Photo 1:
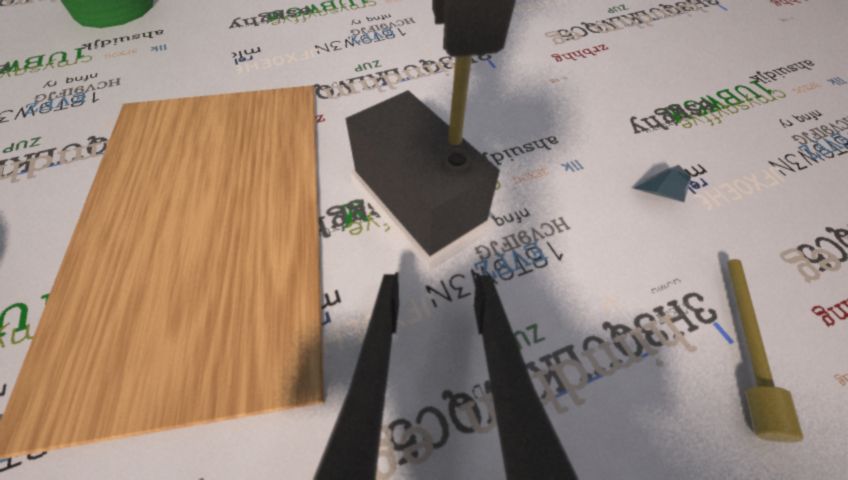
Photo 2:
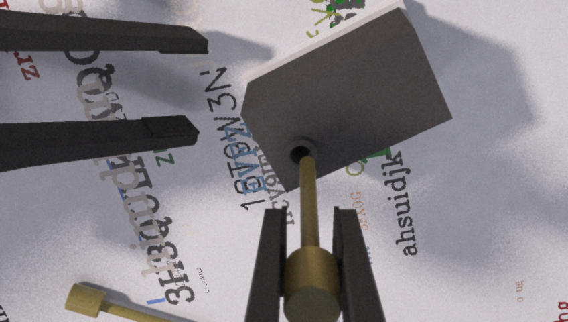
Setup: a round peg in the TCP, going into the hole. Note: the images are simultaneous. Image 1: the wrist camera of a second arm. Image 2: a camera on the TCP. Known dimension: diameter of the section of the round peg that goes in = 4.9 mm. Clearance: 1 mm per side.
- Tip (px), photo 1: [454, 141]
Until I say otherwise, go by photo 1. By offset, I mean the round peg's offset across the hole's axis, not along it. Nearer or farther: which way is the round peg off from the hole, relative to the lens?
Farther
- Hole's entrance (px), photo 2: [300, 155]
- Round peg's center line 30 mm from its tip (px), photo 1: [462, 65]
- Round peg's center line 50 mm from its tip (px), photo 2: [310, 255]
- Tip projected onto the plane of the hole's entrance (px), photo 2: [307, 153]
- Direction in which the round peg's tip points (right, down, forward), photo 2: [0.02, -0.45, 0.90]
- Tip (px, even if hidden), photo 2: [307, 162]
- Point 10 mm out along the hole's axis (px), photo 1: [459, 138]
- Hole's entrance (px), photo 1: [457, 158]
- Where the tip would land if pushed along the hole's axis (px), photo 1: [453, 155]
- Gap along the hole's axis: 6.8 mm
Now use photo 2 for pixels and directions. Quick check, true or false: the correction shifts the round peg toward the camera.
False
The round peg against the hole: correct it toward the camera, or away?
away
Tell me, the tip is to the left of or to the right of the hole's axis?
Right
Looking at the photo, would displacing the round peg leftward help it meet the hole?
Yes
